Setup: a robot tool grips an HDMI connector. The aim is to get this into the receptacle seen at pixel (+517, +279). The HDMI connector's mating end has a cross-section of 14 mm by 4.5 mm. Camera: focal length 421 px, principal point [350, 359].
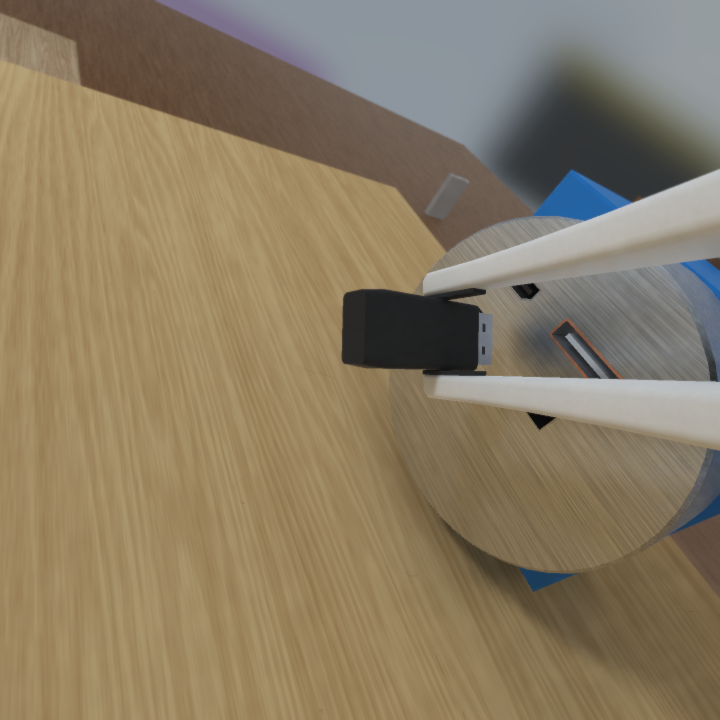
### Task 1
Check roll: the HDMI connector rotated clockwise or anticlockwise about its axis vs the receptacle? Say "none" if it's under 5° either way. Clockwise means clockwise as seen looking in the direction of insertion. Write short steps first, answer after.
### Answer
Across its tip, its midline runs from [485, 365] to [486, 315]
Matched to the receptacle, that would run from [499, 359] to [472, 322]
So it's rolled about 40° clockwise
Answer: clockwise
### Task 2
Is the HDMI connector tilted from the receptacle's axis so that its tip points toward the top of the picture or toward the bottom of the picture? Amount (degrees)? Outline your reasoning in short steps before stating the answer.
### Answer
Tip at [485, 340]
30 mm back along its center line: [410, 333]
If it were straight, that would be at [408, 335]
The difference has a component of 3.2 px toward the top of the picture
At about 4.18 px/mm, that's 3.2 / 4.18 = 0.8 mm
Its tail end leans asin(0.8 / 30) = 2° that way, so its tip points toward the bottom of the picture
Answer: down, 2°
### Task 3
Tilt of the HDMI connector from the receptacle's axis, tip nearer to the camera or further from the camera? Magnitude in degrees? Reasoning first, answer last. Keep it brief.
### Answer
If it were straight, the HDMI connector would be seen about 36° from end-on
It's seen about 35° from end-on
Its tail end leans 36 - 35 = 1° nearer to the camera, so its tip points further from the camera
Answer: further, 1°
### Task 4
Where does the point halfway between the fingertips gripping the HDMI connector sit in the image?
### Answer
[428, 335]
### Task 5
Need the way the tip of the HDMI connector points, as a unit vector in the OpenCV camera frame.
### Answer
[0.79, 0.03, 0.61]
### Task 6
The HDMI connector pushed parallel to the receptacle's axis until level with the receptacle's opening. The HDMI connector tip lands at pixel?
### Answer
[506, 341]
